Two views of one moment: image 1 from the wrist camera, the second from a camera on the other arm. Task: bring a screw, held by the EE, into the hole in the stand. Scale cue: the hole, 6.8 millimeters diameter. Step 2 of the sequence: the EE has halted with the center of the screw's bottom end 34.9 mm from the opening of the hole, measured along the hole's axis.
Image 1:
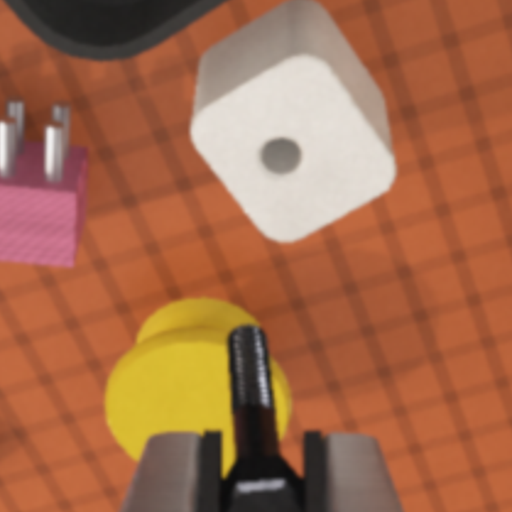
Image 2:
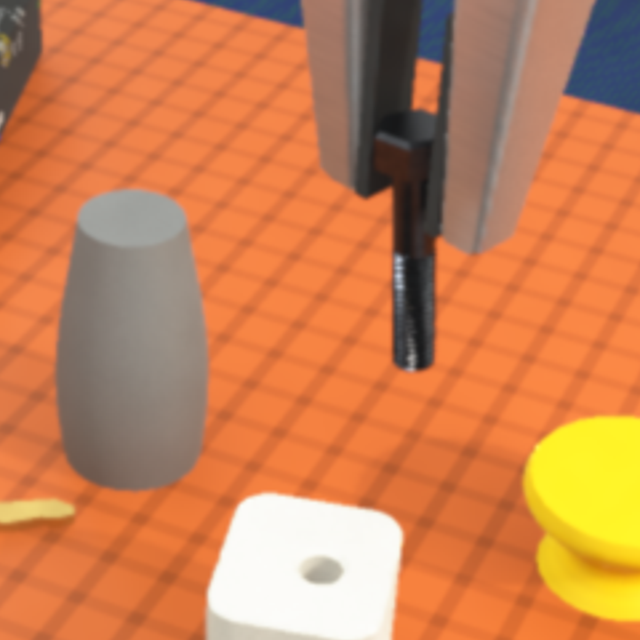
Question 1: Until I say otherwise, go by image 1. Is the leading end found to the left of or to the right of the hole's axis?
left

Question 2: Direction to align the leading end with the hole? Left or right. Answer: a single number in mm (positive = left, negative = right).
-5.0

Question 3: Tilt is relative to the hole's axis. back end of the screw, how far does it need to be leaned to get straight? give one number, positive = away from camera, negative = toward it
+3°

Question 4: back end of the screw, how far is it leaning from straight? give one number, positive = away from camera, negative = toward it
-3°

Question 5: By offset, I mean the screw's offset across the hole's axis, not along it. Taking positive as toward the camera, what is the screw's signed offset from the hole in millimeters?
-10.2 mm

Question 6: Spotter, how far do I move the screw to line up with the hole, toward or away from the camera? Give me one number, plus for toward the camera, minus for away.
+10.2 mm

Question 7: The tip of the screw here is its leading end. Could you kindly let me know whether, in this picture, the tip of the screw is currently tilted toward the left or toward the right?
The tip is tilted toward the left.

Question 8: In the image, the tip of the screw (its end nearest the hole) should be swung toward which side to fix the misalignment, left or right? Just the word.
right

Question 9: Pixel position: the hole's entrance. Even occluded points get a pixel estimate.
[281, 158]

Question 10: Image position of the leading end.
[246, 340]

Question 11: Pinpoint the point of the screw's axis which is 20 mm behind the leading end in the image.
[255, 429]

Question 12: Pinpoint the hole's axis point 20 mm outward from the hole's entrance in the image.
[282, 223]

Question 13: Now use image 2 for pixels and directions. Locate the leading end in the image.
[413, 361]

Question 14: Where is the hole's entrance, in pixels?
[321, 566]

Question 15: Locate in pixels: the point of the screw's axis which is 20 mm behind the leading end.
[414, 235]

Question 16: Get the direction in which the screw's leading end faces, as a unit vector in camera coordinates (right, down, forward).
[0.02, 0.80, 0.61]

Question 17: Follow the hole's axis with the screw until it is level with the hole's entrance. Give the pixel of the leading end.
[393, 552]

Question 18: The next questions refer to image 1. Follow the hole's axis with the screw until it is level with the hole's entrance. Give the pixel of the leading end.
[250, 212]

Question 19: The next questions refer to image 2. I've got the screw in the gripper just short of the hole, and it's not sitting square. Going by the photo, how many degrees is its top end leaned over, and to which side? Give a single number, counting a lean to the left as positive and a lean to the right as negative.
5°

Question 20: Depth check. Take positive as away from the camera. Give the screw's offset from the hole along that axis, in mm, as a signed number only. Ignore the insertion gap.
+4.6
